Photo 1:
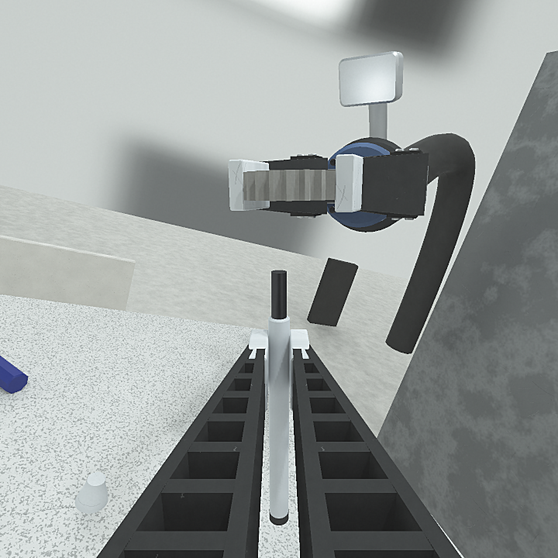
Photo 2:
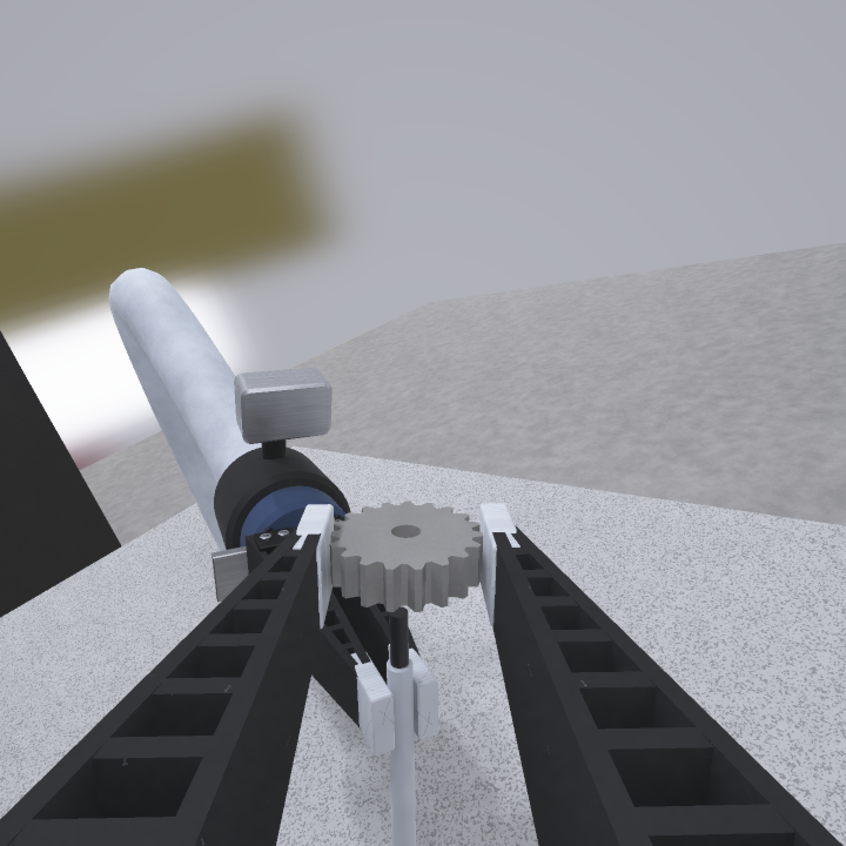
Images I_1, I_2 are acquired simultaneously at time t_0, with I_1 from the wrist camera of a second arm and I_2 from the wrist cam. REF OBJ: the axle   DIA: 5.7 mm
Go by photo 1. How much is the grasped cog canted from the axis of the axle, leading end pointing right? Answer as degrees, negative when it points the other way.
+1
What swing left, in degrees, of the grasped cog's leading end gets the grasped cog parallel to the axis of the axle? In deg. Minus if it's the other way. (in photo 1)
+1
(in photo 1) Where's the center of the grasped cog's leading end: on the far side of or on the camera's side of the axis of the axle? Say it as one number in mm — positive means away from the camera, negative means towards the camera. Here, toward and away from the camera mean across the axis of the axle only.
+19.5
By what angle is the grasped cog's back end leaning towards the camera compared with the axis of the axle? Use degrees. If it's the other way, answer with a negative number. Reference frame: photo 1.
-1
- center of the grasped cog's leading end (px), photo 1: (292, 199)
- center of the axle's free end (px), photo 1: (279, 271)
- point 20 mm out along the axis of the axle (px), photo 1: (279, 216)
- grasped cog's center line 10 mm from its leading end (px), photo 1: (292, 173)
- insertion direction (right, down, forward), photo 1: [0.00, 0.97, 0.24]
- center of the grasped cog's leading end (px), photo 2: (406, 569)
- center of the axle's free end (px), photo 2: (398, 611)
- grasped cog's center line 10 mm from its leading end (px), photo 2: (406, 533)
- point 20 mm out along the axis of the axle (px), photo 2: (397, 550)
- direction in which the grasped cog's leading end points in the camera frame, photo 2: [-0.01, 0.97, 0.25]
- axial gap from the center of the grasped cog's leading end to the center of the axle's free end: 25.0 mm
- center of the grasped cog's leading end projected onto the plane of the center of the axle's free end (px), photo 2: (407, 654)
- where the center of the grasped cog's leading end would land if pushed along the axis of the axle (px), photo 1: (292, 261)
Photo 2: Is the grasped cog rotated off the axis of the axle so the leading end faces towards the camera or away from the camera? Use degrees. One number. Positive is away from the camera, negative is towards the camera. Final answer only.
+1
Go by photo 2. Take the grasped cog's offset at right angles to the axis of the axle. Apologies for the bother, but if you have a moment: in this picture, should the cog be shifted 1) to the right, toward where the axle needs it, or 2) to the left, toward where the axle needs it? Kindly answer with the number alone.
2
